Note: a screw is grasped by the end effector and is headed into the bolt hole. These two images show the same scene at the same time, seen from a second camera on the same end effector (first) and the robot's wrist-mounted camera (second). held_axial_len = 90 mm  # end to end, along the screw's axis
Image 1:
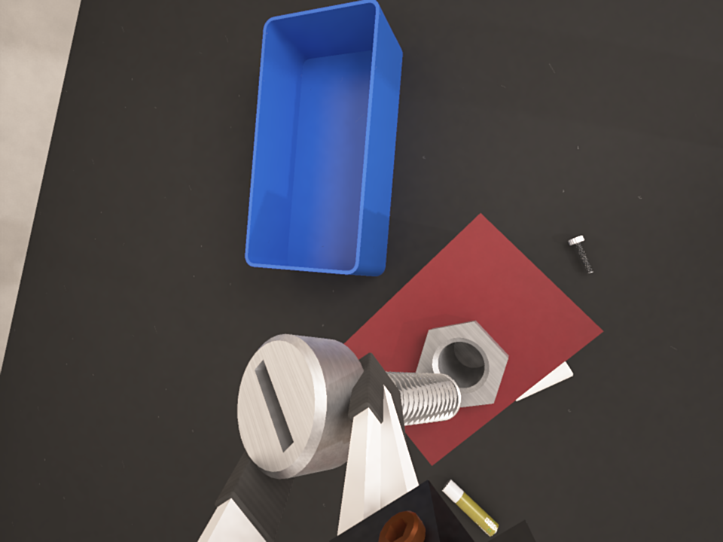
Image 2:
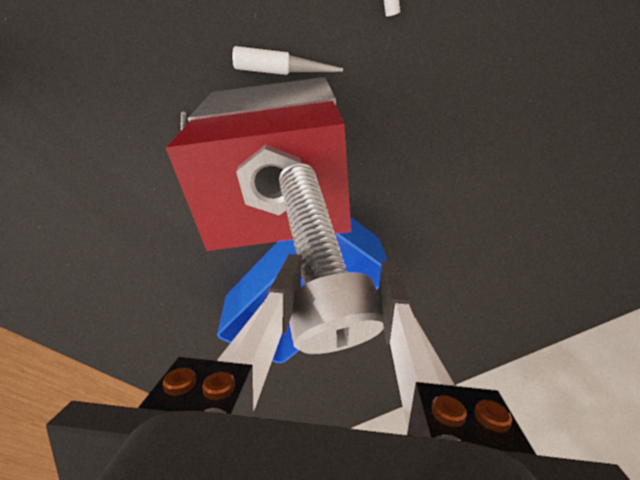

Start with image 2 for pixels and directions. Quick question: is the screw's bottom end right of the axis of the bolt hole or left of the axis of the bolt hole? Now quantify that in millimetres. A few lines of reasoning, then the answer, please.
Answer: Leading end at [296, 176], bolt hole at [272, 184]
Gap along the axis ≈ 3.9 mm
Pushed straight in, it lands at [296, 173]
Its miss has a component of 24.0 px right
Scale that way ≈ 1.81 px/mm
Offset = 24.0 / 1.81 = 13.3 mm
So: right, 13.3 mm

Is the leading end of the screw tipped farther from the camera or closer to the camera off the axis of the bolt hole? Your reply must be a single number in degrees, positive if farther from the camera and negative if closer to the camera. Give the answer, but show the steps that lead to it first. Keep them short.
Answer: Leading end at [296, 176]
50 mm back along its center line: [318, 253]
If it were straight, that would be at [298, 227]
The difference has a component of 30.7 px farther from the camera
At about 1.86 px/mm, that's 30.7 / 1.86 = 16.5 mm
Its back end leans asin(16.5 / 50) = 19° that way, so its leading end points closer to the camera
So: -19

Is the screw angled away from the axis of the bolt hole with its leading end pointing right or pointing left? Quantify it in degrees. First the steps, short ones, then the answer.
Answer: Leading end at [296, 176]
50 mm back along its center line: [318, 253]
If it were straight, that would be at [298, 227]
The difference has a component of 23.1 px right
At about 2.28 px/mm, that's 23.1 / 2.28 = 10.1 mm
Its back end leans asin(10.1 / 50) = 12° that way, so its leading end points left
So: left, 12°

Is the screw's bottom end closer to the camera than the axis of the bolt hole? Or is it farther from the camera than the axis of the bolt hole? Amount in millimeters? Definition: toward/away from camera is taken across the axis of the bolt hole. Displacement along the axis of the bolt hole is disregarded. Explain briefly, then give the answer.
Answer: Image 2: leading end at [296, 176], bolt hole at [272, 184]
Image 1: leading end at [441, 396], bolt hole at [460, 365]
Let g be the gap along the axis, d the offset away from image 2's camera, and s the offset to the right in image 2
s ≈ 13.2 mm
In image 2 it looks -6.0 mm out along the axis: 0.44 g + 0.9 d - 0.07 s = -6.0
In image 1 it looks 1.8 mm across the axis (right is positive): -0.92 d - 0.39 s = 1.8
Solving: g = 3.9 mm, d = -7.6 mm
So: closer, 7.6 mm
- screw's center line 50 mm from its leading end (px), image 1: [367, 399]
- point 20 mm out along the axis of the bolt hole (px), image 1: [453, 374]
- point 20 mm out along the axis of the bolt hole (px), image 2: [270, 201]
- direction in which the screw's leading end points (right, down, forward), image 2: [-0.24, -0.81, 0.53]
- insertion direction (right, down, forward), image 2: [-0.07, -0.58, 0.81]
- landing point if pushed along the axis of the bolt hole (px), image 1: [443, 394]

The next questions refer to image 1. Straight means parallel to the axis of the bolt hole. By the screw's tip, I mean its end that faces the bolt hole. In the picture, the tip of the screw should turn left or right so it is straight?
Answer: left

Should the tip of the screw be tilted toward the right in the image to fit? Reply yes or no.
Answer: no

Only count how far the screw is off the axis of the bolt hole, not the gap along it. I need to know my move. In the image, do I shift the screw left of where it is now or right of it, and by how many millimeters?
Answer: Right of it, 7.5 mm

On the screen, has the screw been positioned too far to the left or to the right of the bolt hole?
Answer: It has been positioned too far to the left.
